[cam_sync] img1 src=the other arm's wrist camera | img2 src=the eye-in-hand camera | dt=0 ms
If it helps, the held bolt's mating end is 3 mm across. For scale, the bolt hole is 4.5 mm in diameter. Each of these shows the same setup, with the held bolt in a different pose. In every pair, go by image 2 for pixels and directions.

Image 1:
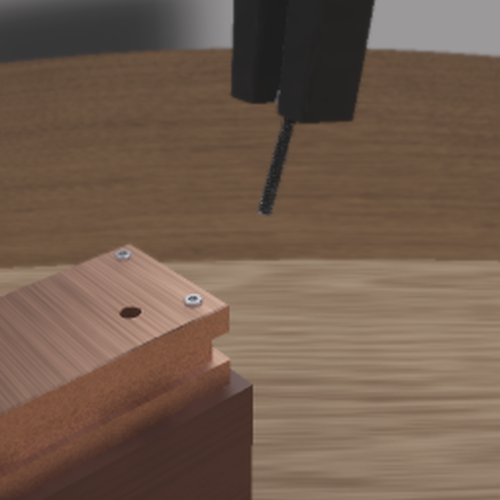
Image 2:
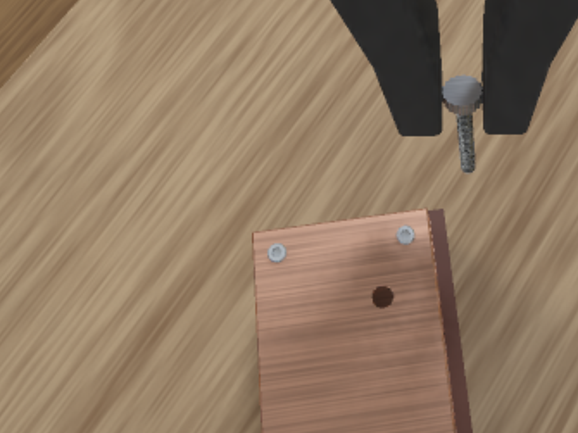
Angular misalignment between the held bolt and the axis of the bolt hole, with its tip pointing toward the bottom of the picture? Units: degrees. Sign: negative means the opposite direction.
20
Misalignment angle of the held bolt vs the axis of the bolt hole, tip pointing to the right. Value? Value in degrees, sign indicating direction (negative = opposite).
3
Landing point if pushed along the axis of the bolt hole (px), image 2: [467, 194]

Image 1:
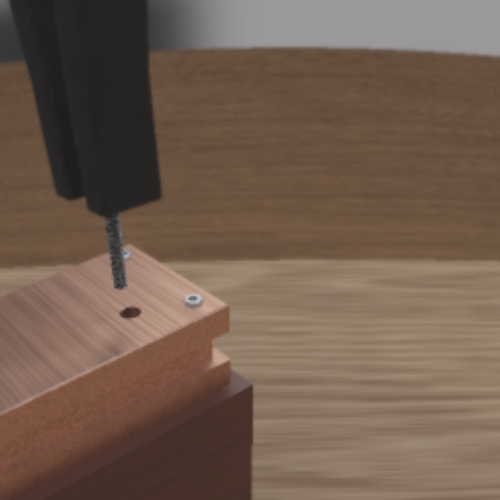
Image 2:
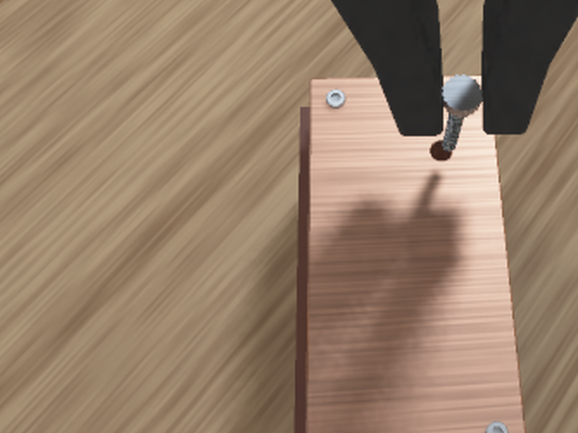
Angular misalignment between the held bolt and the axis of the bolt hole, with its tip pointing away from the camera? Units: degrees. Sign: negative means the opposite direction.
1
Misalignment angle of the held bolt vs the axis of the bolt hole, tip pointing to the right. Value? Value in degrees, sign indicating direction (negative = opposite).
-1
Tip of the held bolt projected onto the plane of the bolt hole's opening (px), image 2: [445, 159]

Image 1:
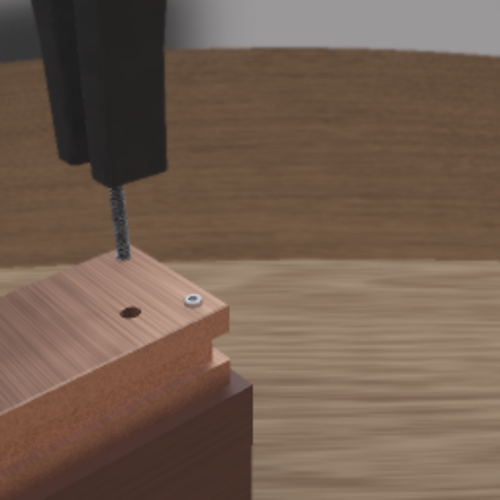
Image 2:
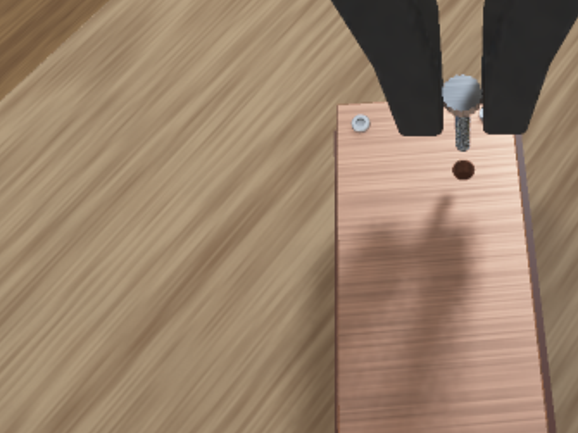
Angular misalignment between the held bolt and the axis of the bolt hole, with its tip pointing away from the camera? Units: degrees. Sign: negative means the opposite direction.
0
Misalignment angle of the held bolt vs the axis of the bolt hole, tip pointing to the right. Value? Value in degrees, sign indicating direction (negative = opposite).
0
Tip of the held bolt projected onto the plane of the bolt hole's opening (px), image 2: [463, 169]

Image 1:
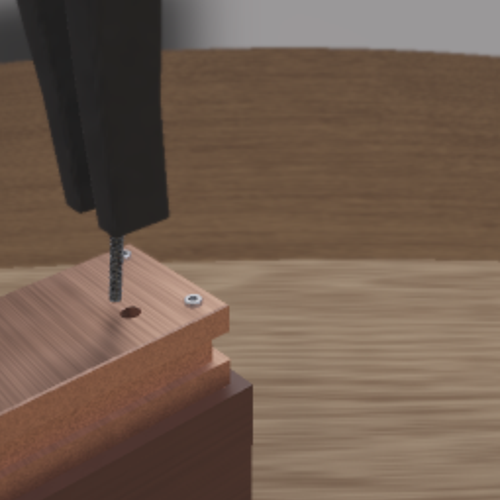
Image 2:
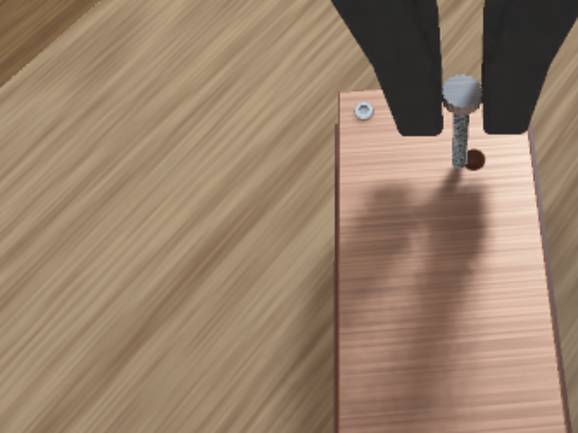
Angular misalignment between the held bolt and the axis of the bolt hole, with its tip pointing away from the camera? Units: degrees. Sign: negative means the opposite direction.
-8
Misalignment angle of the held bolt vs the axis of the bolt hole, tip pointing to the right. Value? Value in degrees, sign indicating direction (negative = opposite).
-1
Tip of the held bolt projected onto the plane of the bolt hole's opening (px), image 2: [459, 168]
